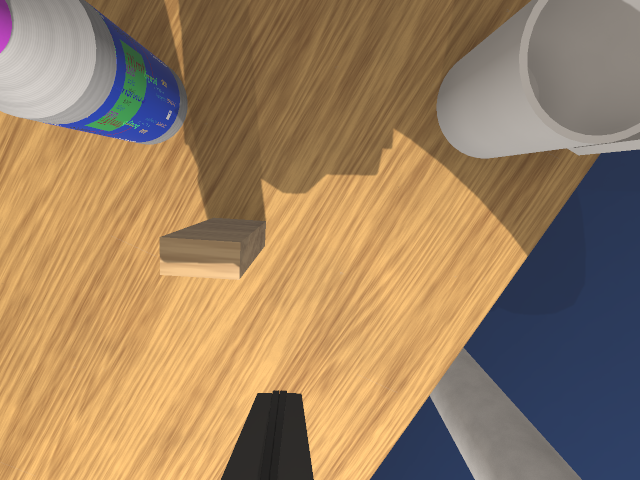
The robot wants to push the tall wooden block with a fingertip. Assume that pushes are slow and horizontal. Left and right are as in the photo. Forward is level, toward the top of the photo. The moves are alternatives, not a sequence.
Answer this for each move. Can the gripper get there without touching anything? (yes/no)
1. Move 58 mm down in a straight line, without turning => yes
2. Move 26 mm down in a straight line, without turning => yes
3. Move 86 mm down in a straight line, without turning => yes
